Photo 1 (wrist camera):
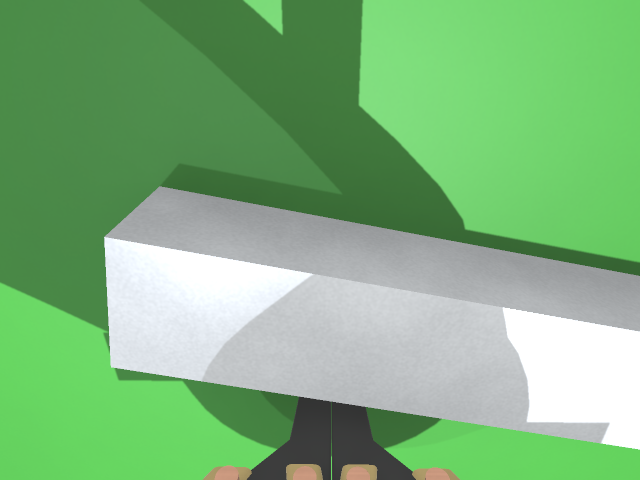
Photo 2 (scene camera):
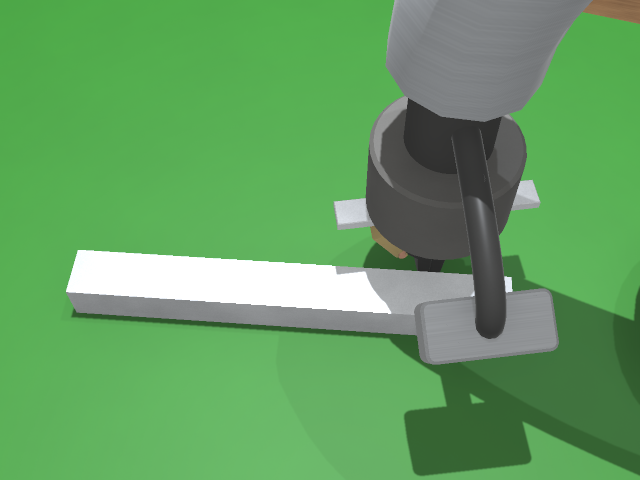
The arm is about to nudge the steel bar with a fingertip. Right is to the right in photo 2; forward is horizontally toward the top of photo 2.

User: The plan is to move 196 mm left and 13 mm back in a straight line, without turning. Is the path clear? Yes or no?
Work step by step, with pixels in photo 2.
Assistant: Path of the gripper's tip: (426, 259) to (116, 278)
Height above the table: 9 mm to 9 mm
After 31 mm, a finger hits the steel bar at (353, 267).
Answer: No
